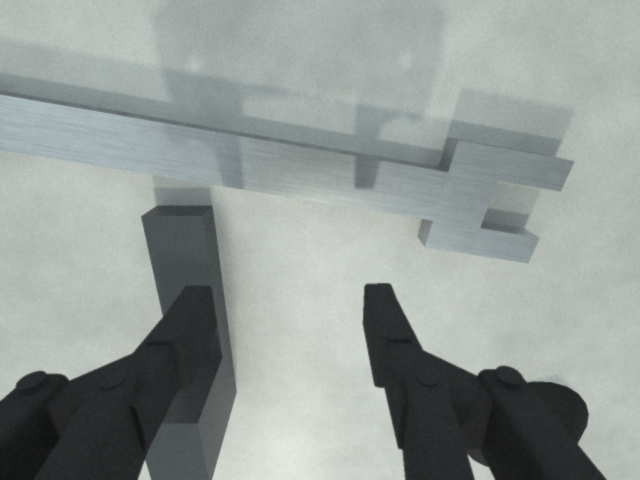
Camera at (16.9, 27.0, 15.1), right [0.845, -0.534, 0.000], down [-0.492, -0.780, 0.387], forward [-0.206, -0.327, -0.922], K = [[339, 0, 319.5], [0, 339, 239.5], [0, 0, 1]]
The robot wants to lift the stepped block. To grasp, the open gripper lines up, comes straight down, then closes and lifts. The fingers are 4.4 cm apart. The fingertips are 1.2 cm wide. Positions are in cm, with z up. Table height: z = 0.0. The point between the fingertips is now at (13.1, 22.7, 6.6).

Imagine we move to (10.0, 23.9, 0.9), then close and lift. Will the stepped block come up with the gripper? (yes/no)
no

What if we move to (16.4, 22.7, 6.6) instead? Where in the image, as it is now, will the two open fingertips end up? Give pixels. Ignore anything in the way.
(309, 252) and (468, 250)

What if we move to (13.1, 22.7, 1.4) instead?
(248, 239) and (349, 238)

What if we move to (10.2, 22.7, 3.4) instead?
(182, 293) and (291, 292)

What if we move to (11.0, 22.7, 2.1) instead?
(207, 269) and (309, 268)

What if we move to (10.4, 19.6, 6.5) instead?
(213, 404) and (340, 402)
